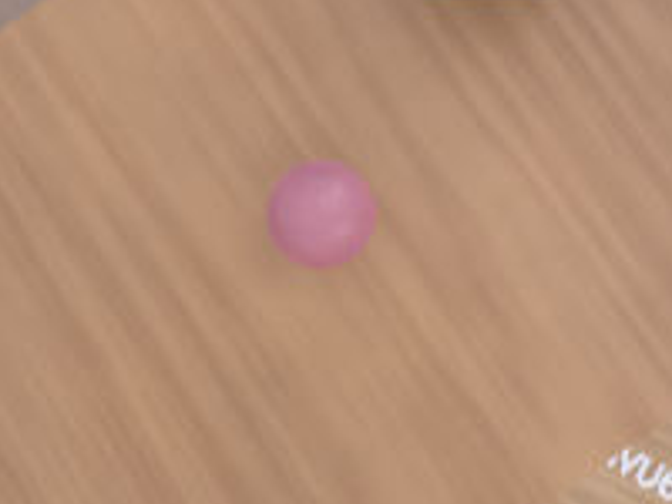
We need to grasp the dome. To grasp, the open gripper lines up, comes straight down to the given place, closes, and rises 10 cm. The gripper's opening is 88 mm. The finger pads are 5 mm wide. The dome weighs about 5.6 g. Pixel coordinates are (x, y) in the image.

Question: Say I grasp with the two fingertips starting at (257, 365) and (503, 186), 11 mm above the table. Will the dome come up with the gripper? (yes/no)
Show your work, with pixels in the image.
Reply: Way in: clear.
Between the pads: nothing. They close 12 mm to the side of it.
Answer: no
